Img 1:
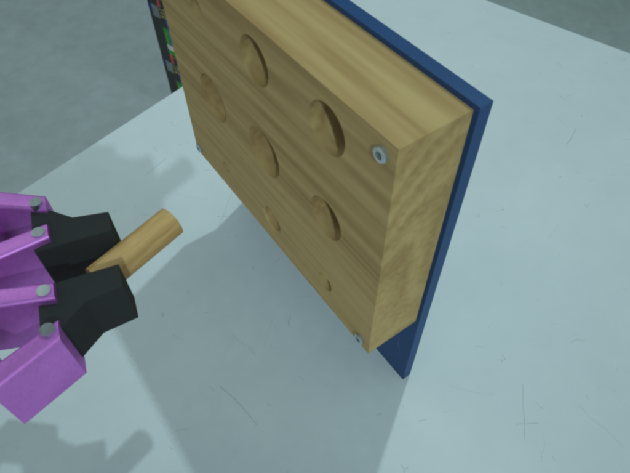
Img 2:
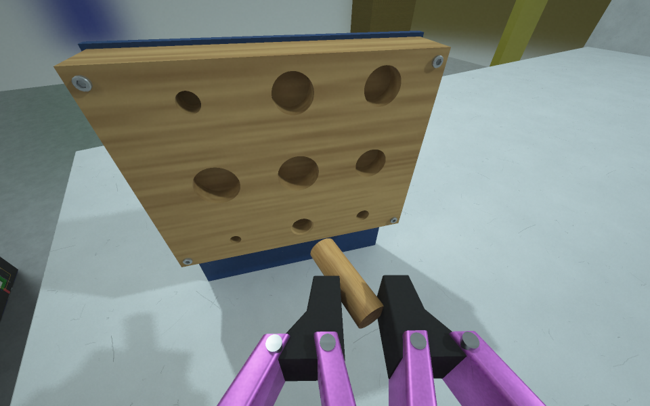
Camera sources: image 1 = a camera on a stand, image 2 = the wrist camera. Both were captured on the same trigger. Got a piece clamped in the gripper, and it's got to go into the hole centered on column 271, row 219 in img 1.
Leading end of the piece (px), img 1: [171, 221]
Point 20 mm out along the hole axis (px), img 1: [233, 239]
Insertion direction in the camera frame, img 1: [0.82, -0.46, 0.35]
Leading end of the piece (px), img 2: [322, 248]
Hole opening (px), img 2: [302, 227]
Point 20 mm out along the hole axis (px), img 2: [309, 250]
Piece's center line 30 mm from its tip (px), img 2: [362, 304]
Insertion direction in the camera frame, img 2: [-0.26, -0.65, 0.71]
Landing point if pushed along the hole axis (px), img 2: [302, 188]
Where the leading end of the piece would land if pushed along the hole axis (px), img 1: [268, 173]
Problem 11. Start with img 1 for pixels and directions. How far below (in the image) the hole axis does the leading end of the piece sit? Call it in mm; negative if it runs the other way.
-19
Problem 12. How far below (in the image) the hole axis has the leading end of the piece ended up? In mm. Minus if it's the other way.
-19
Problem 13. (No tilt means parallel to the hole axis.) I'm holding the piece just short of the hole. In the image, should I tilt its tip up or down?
Down
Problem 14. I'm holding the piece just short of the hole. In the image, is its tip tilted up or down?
Up
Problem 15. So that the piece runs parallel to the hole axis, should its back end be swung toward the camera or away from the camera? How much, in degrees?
Away, 9°
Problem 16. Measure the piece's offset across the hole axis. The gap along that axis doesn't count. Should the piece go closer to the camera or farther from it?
Farther
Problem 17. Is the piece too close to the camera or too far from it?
Too close
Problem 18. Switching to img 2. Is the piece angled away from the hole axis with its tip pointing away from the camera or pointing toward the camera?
Toward
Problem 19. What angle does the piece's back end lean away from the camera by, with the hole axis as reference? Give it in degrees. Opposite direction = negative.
3
